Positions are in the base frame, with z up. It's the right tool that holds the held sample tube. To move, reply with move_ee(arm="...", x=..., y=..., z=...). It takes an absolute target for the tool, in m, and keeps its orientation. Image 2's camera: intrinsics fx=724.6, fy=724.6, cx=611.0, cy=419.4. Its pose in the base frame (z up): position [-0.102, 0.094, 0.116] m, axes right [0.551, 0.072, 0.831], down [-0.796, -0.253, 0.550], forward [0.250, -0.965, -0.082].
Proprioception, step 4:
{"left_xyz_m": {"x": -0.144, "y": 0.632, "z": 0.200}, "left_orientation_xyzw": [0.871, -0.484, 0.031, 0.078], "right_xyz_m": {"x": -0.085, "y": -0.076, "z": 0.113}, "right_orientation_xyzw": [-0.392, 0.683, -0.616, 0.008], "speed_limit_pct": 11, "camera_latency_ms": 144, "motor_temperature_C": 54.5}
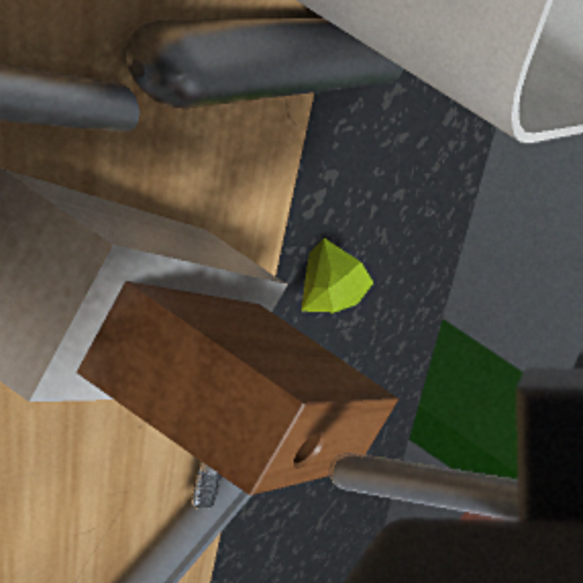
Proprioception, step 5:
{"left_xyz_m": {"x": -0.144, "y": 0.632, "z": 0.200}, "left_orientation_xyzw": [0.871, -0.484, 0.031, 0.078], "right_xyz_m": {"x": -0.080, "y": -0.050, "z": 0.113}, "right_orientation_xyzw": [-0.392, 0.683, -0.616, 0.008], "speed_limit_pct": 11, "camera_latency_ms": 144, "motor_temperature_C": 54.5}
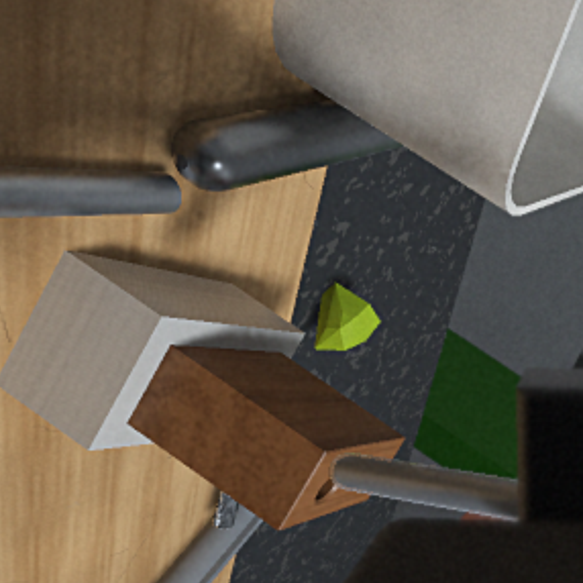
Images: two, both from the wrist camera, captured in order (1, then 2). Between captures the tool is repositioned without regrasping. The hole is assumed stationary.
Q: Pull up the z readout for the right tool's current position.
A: 0.113

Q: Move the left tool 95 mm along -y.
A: move_ee(arm="left", x=-0.144, y=0.537, z=0.200)

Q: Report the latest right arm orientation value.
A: [-0.392, 0.683, -0.616, 0.008]
